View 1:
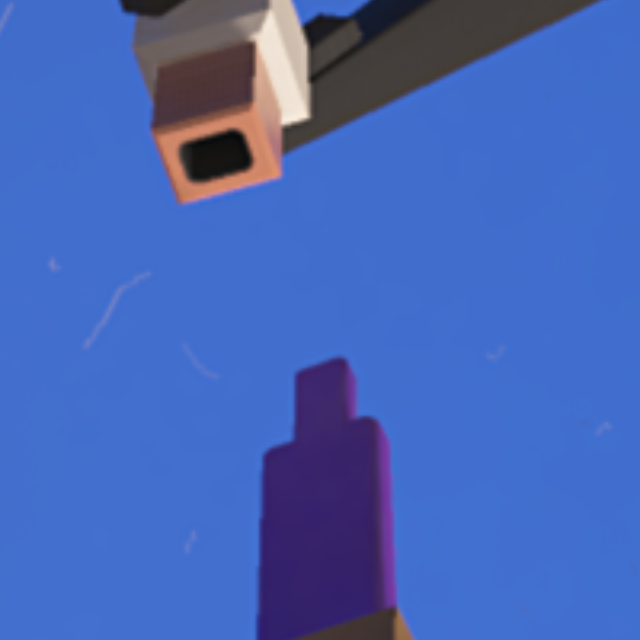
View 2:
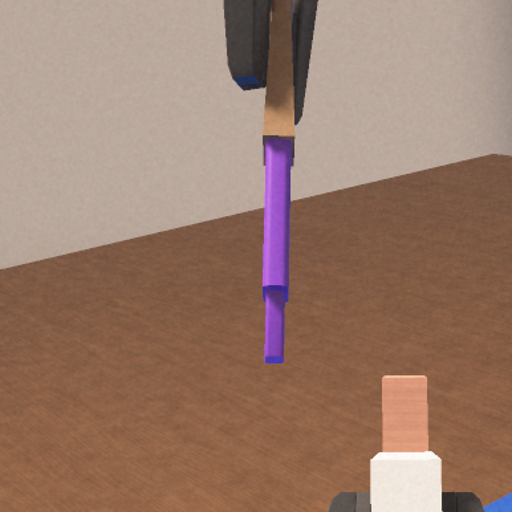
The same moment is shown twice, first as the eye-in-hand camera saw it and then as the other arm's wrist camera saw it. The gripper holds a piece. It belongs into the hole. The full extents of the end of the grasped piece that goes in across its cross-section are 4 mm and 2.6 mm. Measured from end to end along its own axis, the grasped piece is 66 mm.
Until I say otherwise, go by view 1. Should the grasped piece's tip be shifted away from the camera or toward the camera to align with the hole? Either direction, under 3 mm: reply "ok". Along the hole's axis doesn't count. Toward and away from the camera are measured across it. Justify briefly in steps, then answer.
View 1: tip at x=325, y=376, hole at x=215, y=156
View 2: tip at x=274, y=360, hole at x=404, y=380
Let g be the gap along the axis, d the offset away from view 1's camera, and s the offset to the right in view 1
s ≈ 7.8 mm
In view 1 it looks 14.8 mm out along the axis: 0.46 g + 0.89 d - 0.04 s = 14.8
In view 2 it looks 2.9 mm out along the axis: 0.98 g - 0.06 d + 0.19 s = 2.9
Solving: g = 2.4 mm, d = 15.7 mm
Answer: toward

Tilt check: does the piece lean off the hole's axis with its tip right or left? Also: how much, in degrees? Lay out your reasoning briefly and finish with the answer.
Tip at x=325, y=376
20 mm back along its center line: x=326, y=550
If it were straight, that would be at x=328, y=548
The difference has a component of 1.7 px left
At about 15.95 px/mm, that's 1.7 / 15.95 = 0.1 mm
Its back end leans asin(0.1 / 20) = 0° that way
Answer: 0 degrees

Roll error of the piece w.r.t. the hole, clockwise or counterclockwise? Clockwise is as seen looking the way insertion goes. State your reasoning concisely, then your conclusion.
Across its tip, its midline runs from x=299, y=386 to x=351, y=367
Matched to the hole, that would run from x=298, y=383 to x=352, y=369
So it's rolled about 6° counterclockwise
Answer: counterclockwise

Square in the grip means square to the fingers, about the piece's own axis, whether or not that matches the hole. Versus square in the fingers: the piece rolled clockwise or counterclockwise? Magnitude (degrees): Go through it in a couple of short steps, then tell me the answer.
Across its tip, its midline runs from x=299, y=386 to x=351, y=367
Square in the fingers, that would run from x=296, y=376 to x=353, y=376
So it's rolled about 22° counterclockwise
Answer: counterclockwise, 22 degrees
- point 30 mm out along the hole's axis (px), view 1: x=199, y=398
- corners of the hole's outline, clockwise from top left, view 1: x=177, y=145, x=240, y=128, x=254, y=166, x=191, y=184
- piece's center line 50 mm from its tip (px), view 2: x=281, y=34
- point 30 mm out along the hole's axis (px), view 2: x=401, y=176
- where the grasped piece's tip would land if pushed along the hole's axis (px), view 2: x=273, y=378
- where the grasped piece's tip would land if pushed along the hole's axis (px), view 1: x=325, y=357
